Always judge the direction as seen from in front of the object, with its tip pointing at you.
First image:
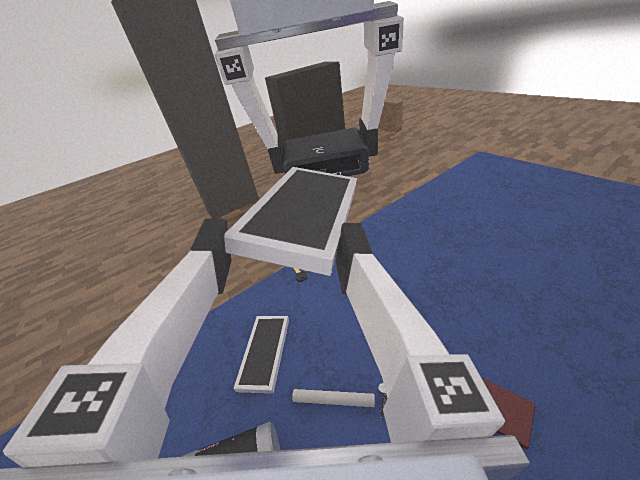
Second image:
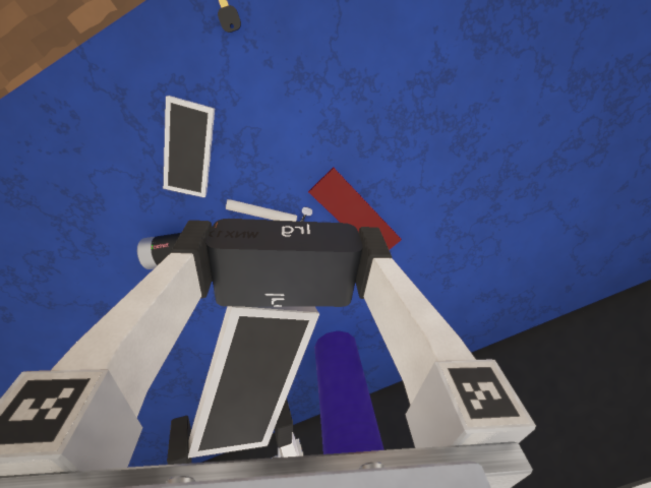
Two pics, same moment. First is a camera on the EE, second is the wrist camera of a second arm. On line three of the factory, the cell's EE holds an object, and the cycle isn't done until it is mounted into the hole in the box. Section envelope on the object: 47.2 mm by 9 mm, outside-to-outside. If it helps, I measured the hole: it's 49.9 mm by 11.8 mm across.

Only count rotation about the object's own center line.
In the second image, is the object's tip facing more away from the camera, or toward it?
toward
